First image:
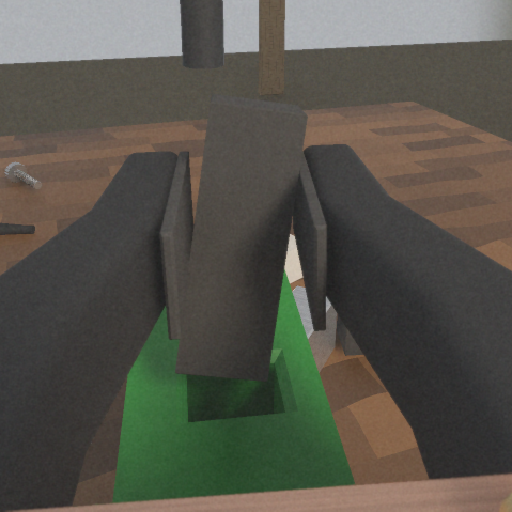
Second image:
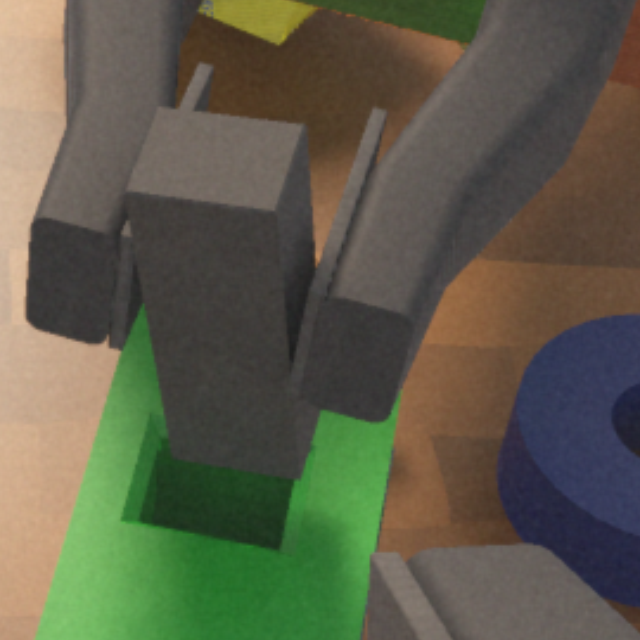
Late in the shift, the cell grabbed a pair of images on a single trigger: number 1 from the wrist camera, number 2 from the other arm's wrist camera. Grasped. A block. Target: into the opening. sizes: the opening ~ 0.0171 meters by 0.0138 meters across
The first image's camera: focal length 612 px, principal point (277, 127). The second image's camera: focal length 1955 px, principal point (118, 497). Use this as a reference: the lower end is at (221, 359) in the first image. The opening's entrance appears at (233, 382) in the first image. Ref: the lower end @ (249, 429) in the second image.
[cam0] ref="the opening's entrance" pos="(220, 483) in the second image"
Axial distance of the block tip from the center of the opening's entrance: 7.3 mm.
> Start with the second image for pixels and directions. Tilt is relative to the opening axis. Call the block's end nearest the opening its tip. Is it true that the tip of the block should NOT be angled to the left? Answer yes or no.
no

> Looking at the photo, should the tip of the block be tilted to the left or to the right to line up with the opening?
To the left.

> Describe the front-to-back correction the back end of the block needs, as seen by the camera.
Leaning away from the camera

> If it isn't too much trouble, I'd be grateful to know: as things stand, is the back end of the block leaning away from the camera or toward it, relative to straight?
Toward

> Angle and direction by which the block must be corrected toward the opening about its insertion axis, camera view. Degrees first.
5° counterclockwise

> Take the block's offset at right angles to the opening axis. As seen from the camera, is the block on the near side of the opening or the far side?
far
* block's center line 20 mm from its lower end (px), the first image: (236, 251)
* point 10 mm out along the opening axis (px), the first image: (233, 335)
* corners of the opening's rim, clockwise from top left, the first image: (186, 362), (274, 355), (286, 404), (187, 414)
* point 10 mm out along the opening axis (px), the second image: (227, 428)
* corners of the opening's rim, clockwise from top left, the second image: (161, 427), (299, 453), (281, 541), (138, 513)
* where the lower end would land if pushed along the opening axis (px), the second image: (243, 469)
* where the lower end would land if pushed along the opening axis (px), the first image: (222, 394)
